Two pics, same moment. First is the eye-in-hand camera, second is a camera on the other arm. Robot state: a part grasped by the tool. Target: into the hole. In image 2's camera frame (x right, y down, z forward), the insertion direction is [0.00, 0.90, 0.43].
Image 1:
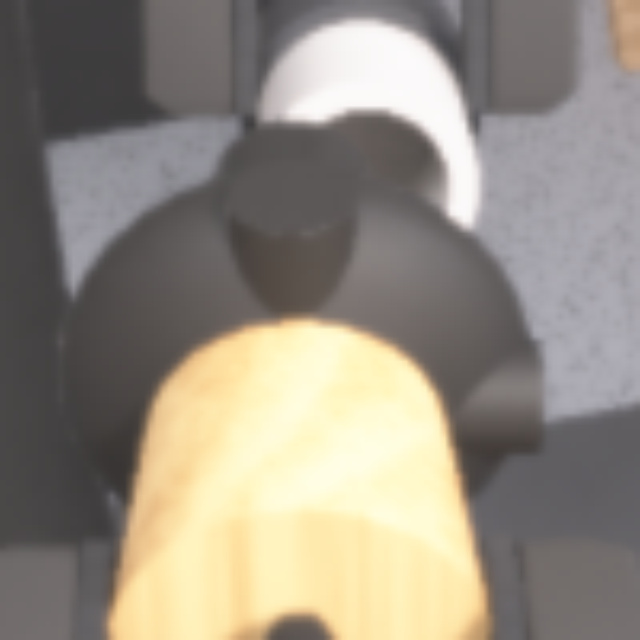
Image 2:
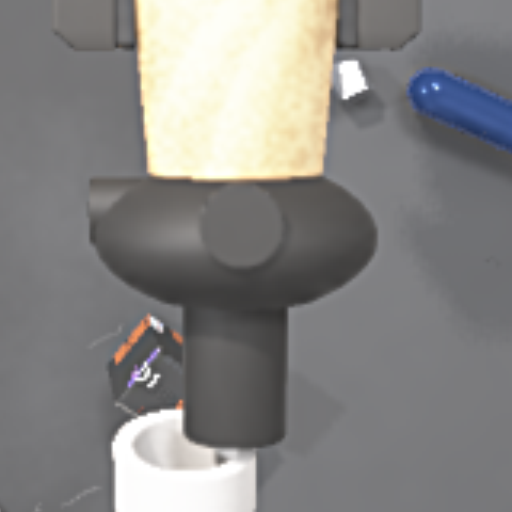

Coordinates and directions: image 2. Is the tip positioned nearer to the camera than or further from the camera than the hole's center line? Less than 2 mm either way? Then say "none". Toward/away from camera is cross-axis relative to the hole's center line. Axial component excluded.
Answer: none
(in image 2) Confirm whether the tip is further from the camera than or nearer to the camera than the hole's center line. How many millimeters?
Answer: Nearer, 1 mm
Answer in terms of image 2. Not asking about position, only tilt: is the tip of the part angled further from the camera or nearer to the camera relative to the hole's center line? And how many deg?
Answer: Nearer, 15 degrees
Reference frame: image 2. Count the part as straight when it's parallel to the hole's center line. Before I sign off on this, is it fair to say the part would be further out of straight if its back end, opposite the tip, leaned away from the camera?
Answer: Yes
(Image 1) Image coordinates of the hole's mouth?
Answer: [367, 188]
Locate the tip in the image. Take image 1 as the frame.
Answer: [291, 182]
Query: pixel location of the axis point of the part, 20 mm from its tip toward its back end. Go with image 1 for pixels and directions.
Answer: [294, 344]
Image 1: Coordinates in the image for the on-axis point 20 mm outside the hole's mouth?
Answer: [376, 280]
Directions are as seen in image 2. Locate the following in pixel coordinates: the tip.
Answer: [234, 436]
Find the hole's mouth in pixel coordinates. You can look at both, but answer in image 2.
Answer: [185, 444]
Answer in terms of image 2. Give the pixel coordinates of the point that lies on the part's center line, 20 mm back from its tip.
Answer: [235, 265]
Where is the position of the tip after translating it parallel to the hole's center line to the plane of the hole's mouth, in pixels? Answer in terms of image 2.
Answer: [234, 448]
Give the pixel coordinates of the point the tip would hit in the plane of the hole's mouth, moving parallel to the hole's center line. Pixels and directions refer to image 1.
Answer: [291, 175]
